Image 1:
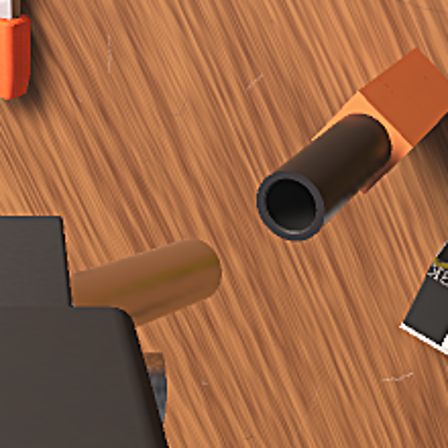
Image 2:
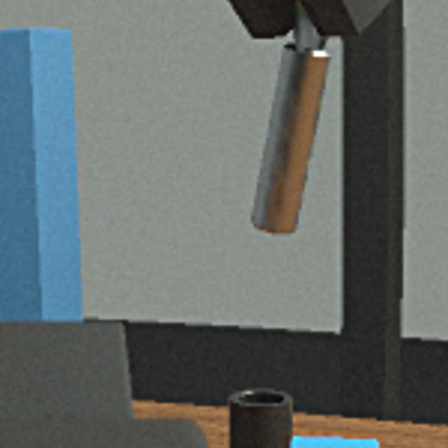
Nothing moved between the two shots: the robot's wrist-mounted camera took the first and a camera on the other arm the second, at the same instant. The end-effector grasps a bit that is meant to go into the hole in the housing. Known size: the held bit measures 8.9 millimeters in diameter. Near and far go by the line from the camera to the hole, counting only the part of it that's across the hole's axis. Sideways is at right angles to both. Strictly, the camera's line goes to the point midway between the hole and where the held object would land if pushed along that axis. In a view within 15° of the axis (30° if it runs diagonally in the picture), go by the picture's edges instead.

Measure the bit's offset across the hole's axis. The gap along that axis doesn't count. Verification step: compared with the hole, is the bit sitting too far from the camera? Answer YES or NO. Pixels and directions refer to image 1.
NO
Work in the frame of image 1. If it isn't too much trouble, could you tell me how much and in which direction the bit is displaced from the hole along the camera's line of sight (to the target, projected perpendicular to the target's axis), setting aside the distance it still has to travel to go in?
2 mm toward the camera
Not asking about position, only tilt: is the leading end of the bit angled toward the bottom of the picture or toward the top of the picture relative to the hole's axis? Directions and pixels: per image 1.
Down
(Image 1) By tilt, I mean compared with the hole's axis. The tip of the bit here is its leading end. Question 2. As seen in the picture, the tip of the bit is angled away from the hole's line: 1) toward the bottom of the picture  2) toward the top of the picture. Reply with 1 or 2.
1
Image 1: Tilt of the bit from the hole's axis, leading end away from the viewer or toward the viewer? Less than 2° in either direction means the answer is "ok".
Away
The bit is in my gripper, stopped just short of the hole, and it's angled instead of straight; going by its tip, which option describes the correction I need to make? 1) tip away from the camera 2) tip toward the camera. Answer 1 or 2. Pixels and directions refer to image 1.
2
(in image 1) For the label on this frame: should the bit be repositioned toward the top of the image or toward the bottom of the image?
Bottom
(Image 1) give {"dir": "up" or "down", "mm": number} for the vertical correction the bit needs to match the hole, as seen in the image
{"dir": "down", "mm": 2}
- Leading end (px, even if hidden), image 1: (197, 268)
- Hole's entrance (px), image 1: (290, 206)
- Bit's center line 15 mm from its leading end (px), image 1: (139, 289)
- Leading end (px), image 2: (272, 229)
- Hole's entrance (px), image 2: (260, 397)
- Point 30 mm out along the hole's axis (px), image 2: (261, 246)
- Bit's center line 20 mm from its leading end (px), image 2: (292, 126)
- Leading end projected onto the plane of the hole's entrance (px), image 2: (272, 400)
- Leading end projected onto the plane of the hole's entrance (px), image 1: (291, 189)
